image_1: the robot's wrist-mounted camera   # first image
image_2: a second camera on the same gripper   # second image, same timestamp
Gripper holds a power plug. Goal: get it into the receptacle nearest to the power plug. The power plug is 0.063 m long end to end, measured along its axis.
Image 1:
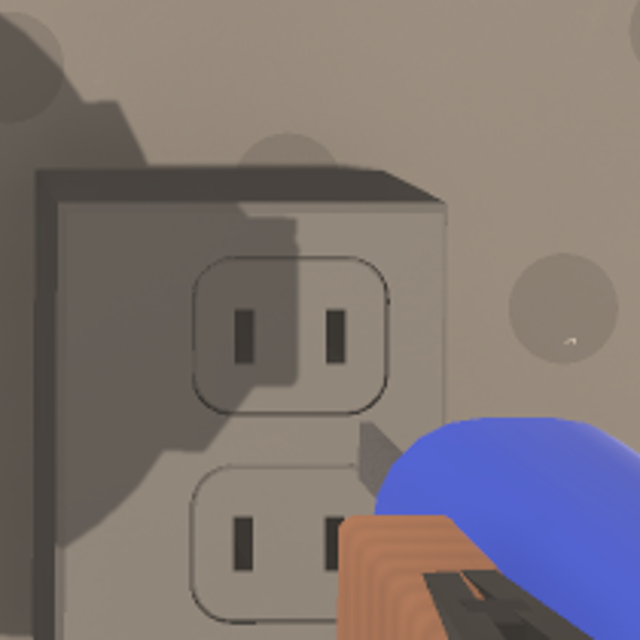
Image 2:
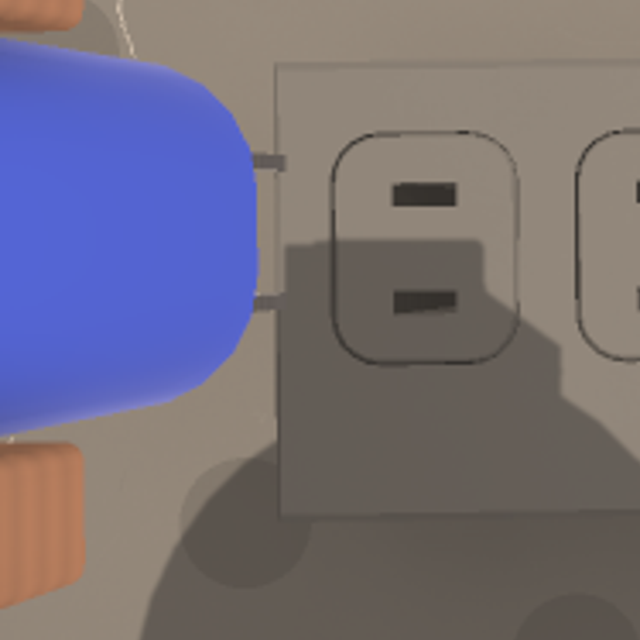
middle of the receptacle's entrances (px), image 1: x=290, y=336
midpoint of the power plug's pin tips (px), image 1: x=421, y=449
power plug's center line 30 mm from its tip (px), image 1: x=594, y=615
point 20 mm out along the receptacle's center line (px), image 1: x=353, y=398
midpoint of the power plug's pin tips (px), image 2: x=254, y=232
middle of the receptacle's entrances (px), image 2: x=424, y=248
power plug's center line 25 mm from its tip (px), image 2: x=45, y=235
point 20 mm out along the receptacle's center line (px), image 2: x=330, y=251
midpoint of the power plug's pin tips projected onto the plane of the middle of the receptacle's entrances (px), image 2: x=425, y=231
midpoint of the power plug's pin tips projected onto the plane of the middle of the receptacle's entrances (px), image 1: x=305, y=336
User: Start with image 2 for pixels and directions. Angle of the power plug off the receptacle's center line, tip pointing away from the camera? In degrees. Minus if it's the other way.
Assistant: 0
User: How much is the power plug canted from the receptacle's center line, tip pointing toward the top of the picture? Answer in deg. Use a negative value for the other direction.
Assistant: 0
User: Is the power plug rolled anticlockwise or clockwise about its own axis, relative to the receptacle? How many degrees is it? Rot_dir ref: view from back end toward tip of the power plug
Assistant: 0°
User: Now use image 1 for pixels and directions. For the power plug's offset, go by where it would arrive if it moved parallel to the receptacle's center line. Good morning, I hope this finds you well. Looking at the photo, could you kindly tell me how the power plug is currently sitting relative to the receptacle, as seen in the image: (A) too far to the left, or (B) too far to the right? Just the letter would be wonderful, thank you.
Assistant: B
